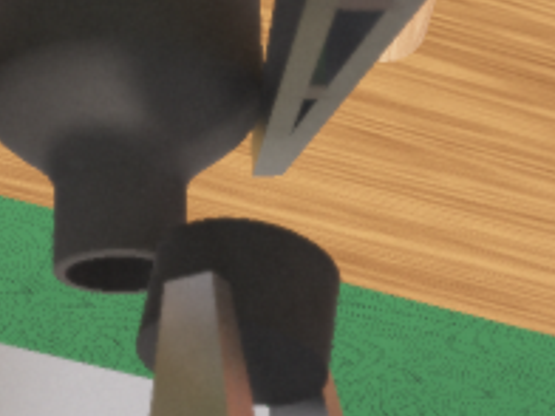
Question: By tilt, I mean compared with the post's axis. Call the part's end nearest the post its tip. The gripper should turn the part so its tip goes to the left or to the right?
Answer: So the tip goes to the left.
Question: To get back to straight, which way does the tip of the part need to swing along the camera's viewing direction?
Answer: Toward the camera
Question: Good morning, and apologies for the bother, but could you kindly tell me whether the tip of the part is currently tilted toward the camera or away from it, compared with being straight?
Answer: Away
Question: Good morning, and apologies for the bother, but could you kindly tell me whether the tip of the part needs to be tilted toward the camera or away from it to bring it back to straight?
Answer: Toward
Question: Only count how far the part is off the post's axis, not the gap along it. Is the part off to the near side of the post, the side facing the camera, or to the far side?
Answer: near
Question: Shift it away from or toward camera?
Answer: Away
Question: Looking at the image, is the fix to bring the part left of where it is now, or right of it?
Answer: The fix is to bring it left.
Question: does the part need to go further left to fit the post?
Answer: yes
